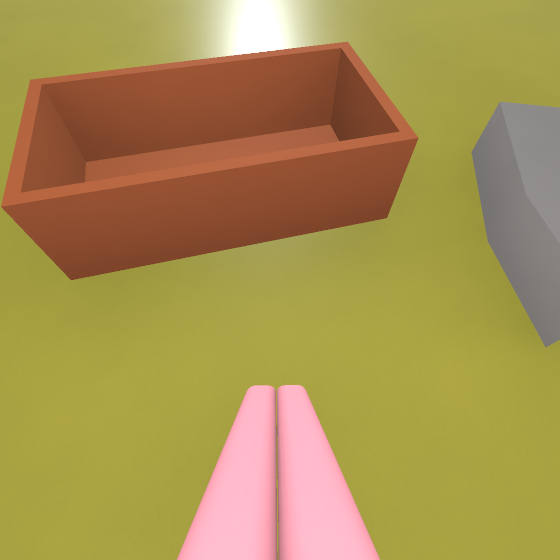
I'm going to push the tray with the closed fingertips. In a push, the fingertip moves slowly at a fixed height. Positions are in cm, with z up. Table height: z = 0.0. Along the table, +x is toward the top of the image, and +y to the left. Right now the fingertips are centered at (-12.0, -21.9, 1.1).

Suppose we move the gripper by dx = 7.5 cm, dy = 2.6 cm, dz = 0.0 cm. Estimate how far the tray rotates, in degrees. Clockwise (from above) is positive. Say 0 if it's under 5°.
16

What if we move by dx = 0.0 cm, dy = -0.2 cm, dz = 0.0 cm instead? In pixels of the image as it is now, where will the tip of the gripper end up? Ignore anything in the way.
(283, 400)

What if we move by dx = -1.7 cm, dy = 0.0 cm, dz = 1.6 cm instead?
(275, 479)
